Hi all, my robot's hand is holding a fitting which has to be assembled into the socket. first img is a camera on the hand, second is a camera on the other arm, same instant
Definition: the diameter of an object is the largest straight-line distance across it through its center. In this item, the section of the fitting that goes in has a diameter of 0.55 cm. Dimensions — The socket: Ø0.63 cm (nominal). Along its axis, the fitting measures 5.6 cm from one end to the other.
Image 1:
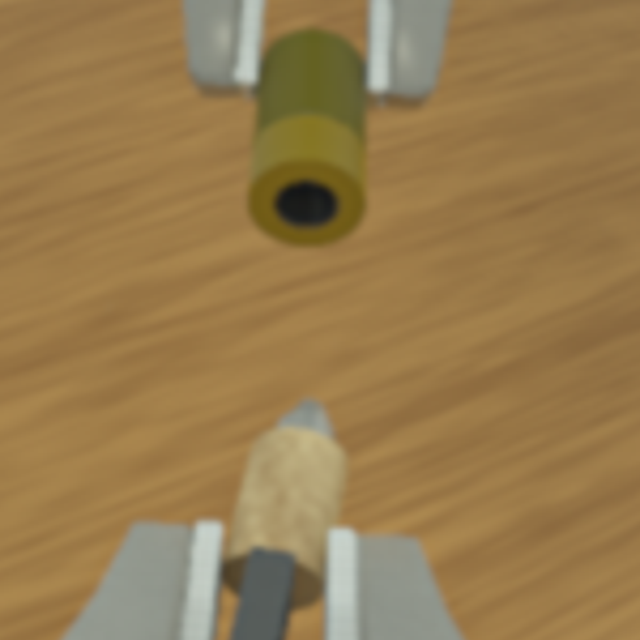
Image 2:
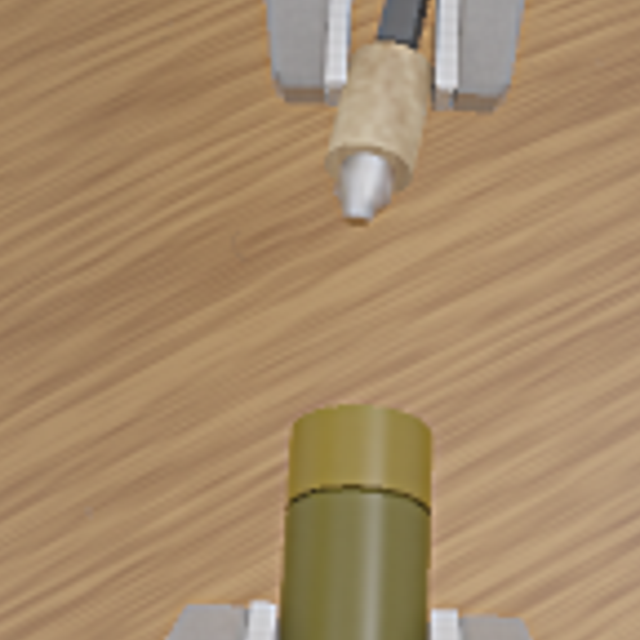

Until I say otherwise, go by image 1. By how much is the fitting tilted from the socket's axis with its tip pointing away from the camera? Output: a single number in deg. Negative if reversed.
1

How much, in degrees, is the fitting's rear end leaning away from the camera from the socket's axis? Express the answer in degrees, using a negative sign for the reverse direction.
-1

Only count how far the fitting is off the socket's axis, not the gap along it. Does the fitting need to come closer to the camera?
Yes.

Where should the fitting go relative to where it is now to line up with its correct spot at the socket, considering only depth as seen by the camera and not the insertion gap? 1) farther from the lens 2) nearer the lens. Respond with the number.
2

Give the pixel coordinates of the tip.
[311, 407]

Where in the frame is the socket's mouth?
[306, 204]

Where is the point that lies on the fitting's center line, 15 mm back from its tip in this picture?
[281, 540]

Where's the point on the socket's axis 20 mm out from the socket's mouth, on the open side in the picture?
[300, 349]

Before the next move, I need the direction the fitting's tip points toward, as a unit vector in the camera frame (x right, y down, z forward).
[0.18, -0.80, 0.58]

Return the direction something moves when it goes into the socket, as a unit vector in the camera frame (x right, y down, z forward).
[0.03, -0.83, 0.56]

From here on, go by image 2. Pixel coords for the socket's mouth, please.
[361, 435]

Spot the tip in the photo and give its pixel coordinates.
[356, 221]

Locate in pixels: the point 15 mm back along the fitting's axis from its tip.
[384, 101]

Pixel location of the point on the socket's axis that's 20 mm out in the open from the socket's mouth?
[370, 240]

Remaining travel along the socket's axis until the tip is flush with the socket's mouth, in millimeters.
24.2 mm

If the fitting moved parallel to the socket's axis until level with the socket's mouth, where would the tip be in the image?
[345, 449]

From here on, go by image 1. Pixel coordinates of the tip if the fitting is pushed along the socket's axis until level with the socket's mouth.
[318, 227]
